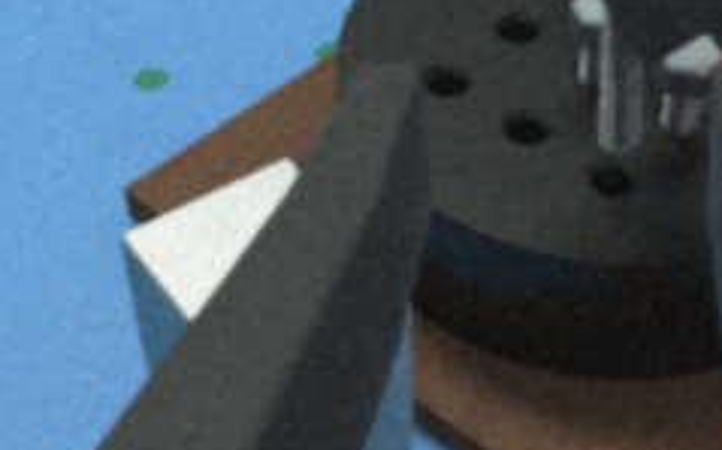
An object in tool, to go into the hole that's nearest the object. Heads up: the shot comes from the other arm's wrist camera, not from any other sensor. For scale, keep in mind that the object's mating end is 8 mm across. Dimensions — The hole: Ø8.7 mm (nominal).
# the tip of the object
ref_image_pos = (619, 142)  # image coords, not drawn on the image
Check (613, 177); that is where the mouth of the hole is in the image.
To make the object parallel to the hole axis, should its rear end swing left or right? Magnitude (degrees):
Right, 4°
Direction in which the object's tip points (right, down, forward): [-0.03, 0.90, 0.44]
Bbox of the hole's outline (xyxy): [591, 162, 634, 192]
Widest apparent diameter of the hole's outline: 43 px
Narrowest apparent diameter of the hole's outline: 30 px
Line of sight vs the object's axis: 61°
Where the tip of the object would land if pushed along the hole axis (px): (614, 181)
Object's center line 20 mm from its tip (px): (622, 49)
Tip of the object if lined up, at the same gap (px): (617, 138)

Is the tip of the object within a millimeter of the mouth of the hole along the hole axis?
No
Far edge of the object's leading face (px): (620, 133)

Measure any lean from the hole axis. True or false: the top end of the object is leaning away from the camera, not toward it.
True

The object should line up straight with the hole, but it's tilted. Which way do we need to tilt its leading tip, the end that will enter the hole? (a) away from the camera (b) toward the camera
a
